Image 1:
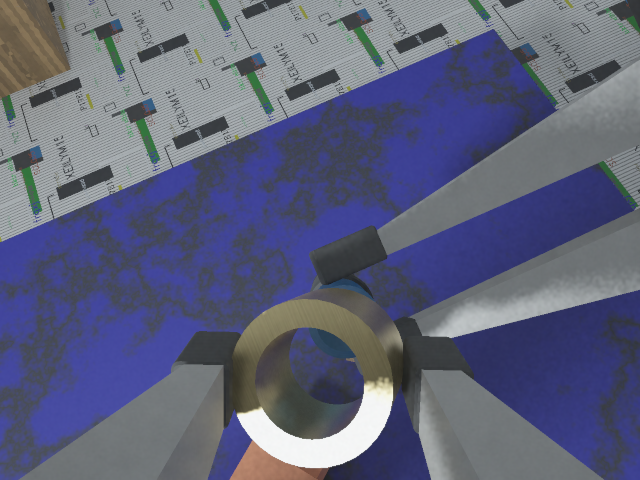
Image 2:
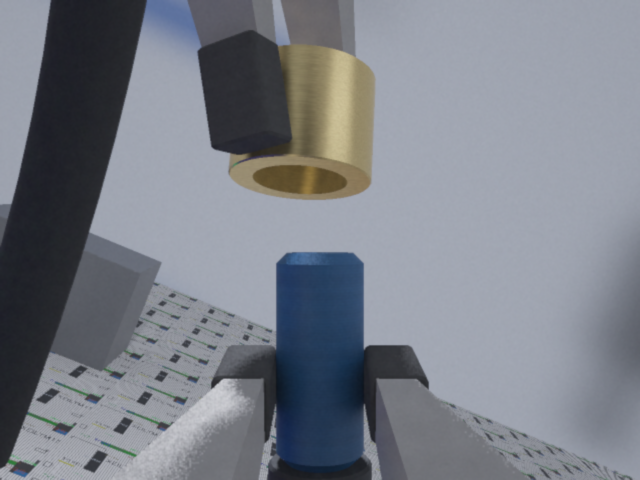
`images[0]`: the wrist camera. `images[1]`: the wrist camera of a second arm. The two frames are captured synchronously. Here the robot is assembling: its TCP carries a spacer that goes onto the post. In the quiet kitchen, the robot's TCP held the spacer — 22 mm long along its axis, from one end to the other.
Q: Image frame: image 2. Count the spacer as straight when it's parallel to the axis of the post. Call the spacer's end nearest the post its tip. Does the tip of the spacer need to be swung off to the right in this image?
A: Yes.
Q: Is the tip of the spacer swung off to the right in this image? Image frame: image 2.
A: No.
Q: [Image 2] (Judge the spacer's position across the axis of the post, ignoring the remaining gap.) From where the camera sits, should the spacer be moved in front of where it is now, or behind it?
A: in front
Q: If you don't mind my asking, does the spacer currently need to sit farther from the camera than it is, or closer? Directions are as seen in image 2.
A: closer
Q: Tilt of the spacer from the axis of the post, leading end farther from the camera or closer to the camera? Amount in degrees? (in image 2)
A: Closer, 12°
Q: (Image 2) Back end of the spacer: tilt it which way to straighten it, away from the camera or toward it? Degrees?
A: Toward the camera, 12°
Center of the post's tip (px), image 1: (344, 322)
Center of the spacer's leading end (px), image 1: (334, 357)
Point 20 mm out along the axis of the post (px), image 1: (348, 334)
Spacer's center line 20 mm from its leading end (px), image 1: (311, 380)
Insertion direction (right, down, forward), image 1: [0.01, 0.02, 1.00]
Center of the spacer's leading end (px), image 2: (300, 180)
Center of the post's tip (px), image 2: (319, 252)
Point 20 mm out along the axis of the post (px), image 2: (319, 149)
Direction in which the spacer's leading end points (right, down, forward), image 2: [-0.06, 0.98, -0.21]
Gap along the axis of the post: 14.4 mm
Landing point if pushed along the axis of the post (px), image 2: (300, 252)
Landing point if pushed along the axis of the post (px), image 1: (333, 347)
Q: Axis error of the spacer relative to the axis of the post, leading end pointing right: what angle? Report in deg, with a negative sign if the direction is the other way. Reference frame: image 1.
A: 13
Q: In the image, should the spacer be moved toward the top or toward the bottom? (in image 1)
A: Top
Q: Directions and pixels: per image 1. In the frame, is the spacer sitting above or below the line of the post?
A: Below
